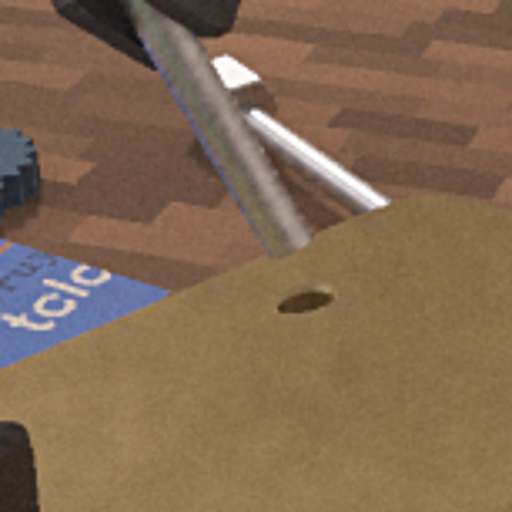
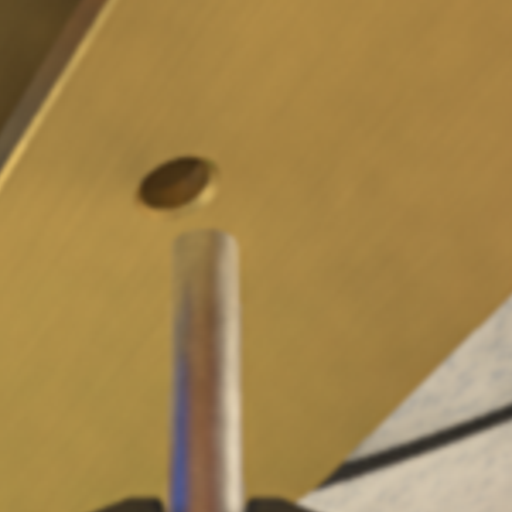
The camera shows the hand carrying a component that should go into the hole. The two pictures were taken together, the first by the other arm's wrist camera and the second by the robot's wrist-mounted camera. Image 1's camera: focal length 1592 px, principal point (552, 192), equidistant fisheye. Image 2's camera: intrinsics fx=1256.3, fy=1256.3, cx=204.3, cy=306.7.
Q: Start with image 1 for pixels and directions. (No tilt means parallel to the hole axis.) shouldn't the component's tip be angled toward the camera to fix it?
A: no

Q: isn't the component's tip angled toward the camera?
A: yes

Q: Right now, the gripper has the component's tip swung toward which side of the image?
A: Right

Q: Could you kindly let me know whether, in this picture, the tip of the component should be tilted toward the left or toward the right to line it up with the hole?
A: The tip should be tilted toward the left.
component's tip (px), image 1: (292, 247)
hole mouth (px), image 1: (304, 298)
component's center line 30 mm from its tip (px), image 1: (166, 33)
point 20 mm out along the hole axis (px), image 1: (273, 145)
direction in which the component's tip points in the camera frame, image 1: [0.46, 0.85, 0.26]
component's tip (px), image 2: (204, 249)
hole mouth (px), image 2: (177, 189)
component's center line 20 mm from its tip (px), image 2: (204, 444)
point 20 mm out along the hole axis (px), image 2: (257, 355)
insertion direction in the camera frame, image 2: [-0.35, -0.76, 0.55]
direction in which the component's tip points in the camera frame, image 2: [0.00, -0.82, 0.57]
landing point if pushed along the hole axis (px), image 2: (178, 193)
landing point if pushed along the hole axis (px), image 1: (303, 300)

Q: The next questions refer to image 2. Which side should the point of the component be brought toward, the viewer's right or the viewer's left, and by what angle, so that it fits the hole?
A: The viewer's left, 20°
